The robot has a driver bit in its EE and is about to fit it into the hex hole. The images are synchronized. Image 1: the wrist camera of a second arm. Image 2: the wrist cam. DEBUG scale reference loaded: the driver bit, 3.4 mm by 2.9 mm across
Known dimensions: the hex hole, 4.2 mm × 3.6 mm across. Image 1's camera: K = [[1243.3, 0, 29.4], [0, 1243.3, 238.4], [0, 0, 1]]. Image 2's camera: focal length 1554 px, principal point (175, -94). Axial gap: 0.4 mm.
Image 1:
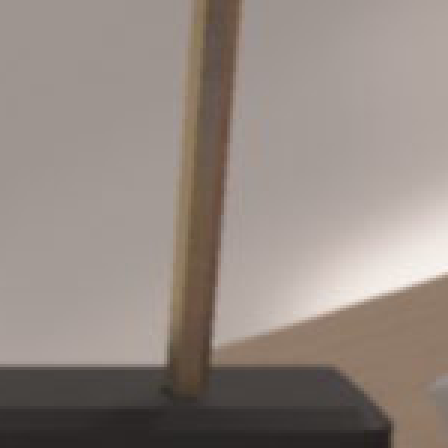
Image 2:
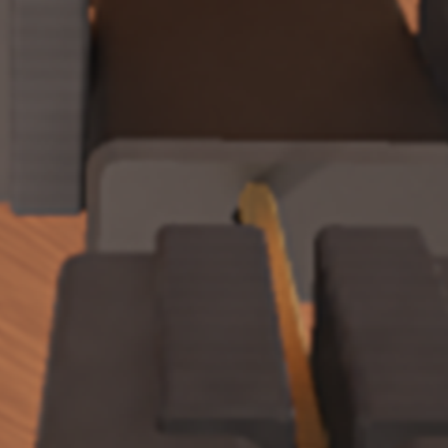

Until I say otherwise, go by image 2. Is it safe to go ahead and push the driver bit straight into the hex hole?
Not yet. Tilt the driver bit's back end 11.7° further from the camera, pivoting on its tip. Roll it 5.1° anticlockwise, as seen from its back end. Move the driver bit 2.2 mm further from the camera. Then push it straight in.
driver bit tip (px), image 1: (186, 390)
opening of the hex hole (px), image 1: (182, 389)
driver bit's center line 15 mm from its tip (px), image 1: (200, 206)
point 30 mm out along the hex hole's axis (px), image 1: (188, 6)
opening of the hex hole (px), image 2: (254, 217)
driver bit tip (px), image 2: (256, 198)
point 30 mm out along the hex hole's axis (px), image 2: (289, 431)
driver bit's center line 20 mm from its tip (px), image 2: (272, 282)
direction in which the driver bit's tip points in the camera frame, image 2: [-0.01, -0.14, 0.99]
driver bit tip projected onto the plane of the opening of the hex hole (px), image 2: (255, 196)
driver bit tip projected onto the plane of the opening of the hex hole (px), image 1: (186, 396)
